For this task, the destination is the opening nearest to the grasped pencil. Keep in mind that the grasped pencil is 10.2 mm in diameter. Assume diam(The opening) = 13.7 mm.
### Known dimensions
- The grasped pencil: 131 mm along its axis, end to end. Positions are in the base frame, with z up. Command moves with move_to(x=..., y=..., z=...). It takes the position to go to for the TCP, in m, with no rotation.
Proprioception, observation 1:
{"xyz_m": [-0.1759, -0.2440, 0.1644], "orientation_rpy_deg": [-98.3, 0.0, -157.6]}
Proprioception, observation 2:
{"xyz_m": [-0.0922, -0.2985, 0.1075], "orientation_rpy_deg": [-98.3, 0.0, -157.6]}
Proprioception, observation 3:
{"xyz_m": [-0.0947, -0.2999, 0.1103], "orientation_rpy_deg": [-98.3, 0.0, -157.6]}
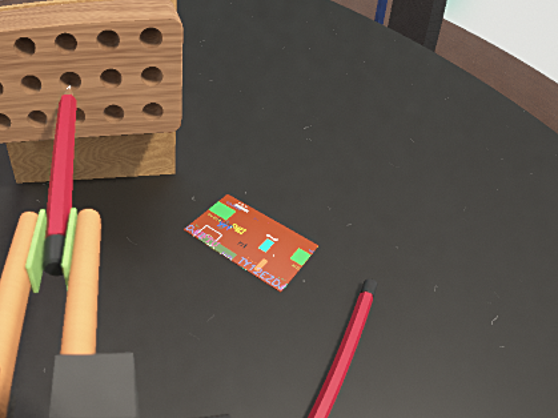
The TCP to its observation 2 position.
move_to(x=-0.0922, y=-0.2985, z=0.1075)
